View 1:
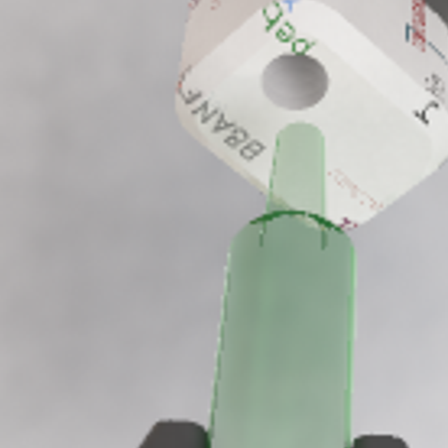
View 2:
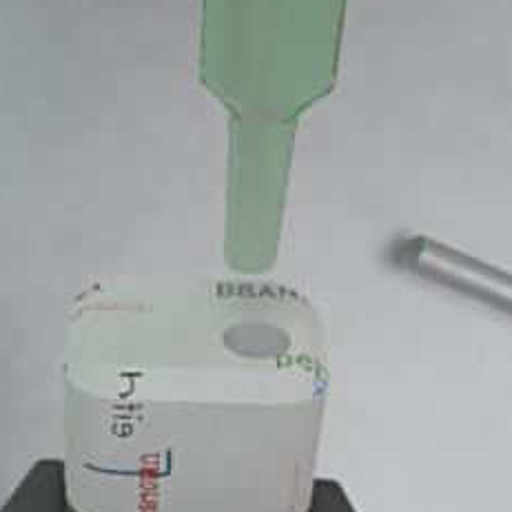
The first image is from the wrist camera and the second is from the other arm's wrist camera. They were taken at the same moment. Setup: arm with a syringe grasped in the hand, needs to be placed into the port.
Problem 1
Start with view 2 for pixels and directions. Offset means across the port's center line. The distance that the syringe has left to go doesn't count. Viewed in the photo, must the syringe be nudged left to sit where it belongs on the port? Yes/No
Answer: No
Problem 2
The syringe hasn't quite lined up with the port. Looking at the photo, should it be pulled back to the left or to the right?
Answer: It should be pulled back to the right.
